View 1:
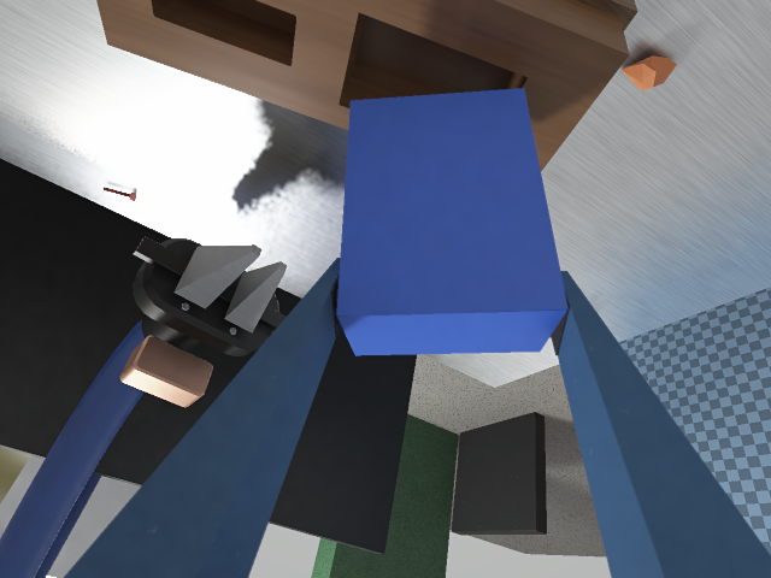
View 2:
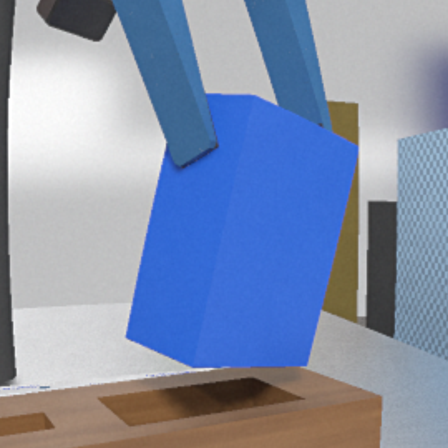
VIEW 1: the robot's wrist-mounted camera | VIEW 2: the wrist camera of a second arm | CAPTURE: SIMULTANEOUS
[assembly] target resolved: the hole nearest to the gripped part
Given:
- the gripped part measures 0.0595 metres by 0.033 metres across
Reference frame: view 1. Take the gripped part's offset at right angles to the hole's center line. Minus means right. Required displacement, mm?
6.3 mm
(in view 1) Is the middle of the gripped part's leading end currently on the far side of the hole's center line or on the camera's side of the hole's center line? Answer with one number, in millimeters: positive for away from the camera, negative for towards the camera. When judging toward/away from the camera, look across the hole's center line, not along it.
4.6
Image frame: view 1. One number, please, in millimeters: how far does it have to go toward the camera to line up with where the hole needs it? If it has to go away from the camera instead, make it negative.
+4.6 mm
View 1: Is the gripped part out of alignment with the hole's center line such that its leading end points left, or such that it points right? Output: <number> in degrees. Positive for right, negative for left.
-11.0
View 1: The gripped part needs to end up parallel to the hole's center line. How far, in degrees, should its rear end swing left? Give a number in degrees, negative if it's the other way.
11.0
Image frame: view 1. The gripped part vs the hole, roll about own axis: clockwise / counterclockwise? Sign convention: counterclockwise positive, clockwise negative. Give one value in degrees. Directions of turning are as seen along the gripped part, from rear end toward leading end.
20.1
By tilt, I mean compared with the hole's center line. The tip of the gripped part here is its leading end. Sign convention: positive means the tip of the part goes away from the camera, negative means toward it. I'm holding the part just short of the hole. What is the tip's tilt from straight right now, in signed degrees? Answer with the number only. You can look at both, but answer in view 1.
-7.3
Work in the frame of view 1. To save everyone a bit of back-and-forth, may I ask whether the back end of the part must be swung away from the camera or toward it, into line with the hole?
Toward
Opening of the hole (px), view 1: (426, 92)
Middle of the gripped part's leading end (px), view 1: (435, 130)
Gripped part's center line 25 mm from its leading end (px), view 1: (438, 182)
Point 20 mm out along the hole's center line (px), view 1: (419, 122)
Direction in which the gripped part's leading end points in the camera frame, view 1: [0.01, -0.88, 0.47]
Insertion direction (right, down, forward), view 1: [0.19, -0.79, 0.58]
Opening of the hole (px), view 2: (199, 398)
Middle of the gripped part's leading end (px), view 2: (220, 353)
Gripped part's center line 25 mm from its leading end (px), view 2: (236, 282)
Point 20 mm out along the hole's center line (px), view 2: (197, 342)
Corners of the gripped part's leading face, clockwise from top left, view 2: (124, 338), (241, 341), (307, 366), (192, 368)
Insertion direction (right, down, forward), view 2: [0.01, 0.97, 0.24]
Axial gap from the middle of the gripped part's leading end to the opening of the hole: 16.2 mm
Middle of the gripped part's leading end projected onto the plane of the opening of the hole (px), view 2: (221, 398)
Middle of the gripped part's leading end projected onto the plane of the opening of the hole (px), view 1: (440, 105)
